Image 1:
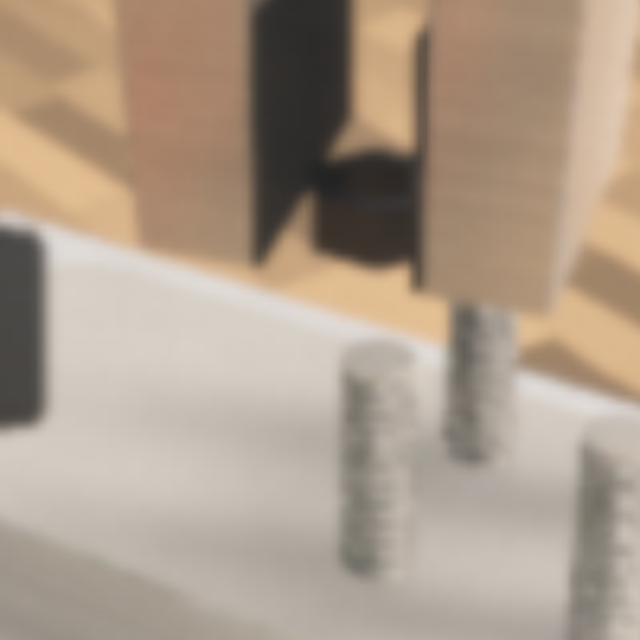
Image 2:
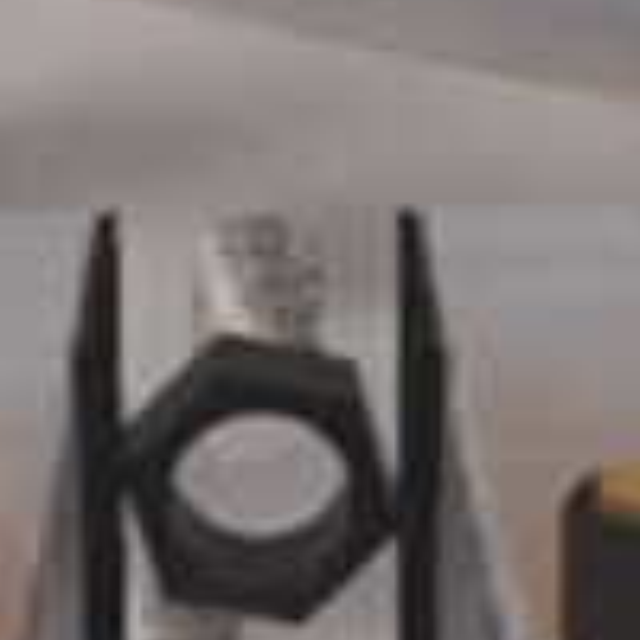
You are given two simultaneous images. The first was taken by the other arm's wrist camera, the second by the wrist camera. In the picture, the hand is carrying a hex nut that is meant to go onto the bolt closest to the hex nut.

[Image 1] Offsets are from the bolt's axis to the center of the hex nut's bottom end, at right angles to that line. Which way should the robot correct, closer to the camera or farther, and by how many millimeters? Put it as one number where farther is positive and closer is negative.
+1 mm
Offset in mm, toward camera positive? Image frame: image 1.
1 mm
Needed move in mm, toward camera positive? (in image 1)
-1 mm
